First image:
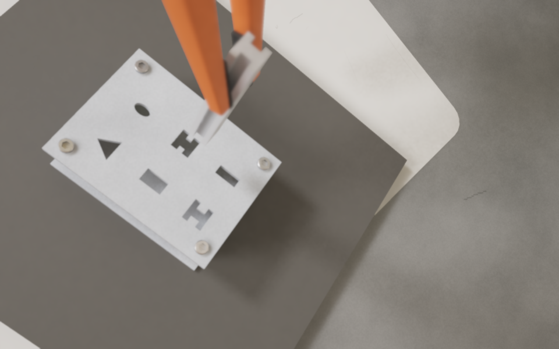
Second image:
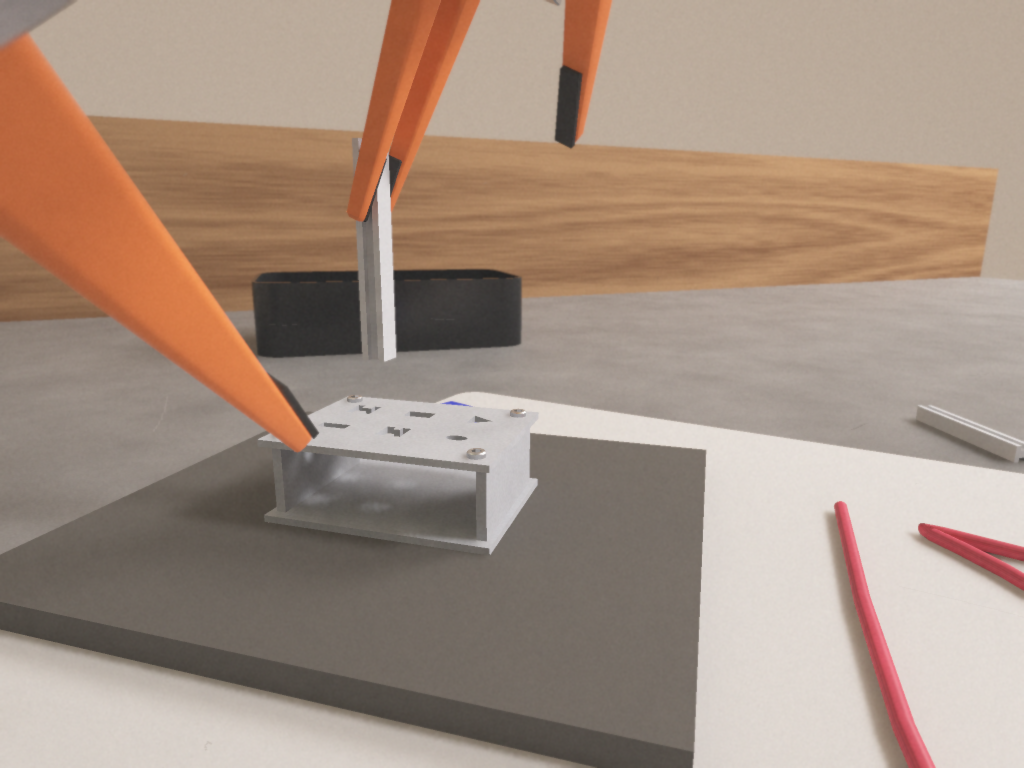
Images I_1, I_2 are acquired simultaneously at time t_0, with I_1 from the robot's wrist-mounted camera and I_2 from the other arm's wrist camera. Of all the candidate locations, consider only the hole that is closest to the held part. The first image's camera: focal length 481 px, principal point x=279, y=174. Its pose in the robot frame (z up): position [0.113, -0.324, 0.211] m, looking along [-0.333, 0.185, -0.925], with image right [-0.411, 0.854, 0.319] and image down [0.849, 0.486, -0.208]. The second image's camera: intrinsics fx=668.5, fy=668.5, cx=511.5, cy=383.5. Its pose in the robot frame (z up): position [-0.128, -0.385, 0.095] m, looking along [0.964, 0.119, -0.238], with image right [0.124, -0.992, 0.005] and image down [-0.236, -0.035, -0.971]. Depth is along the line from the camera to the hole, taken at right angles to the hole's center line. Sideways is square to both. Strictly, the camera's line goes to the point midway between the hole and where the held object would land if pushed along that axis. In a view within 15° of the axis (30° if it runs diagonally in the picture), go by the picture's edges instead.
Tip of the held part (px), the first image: x=203, y=131
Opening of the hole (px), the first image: x=185, y=143
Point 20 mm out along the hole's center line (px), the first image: x=193, y=127
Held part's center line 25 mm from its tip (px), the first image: x=218, y=106
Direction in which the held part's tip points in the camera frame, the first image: [-0.32, 0.21, 0.92]
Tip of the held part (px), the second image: x=379, y=358
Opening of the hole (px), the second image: x=393, y=431
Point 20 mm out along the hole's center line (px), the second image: x=391, y=366
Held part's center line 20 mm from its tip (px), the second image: x=376, y=289
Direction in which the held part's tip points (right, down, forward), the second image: [-0.01, 0.97, 0.24]
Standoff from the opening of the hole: 22.1 mm
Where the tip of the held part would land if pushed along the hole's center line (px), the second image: x=382, y=430
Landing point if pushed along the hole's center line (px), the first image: x=193, y=148
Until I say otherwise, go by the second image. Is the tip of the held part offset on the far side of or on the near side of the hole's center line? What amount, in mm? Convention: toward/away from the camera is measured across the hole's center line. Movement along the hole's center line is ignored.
1.4 mm to the far side
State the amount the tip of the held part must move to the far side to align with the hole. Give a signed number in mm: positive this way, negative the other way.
-1.4
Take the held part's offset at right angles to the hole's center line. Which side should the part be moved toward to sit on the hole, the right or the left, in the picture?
right
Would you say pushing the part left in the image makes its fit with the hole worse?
Yes
